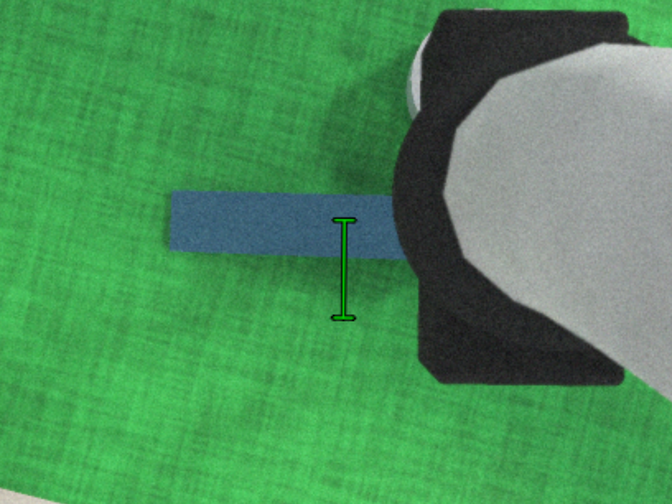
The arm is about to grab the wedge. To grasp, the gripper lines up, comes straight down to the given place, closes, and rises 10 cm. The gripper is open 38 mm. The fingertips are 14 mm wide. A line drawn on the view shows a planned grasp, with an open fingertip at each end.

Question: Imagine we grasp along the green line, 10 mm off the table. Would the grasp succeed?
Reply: No
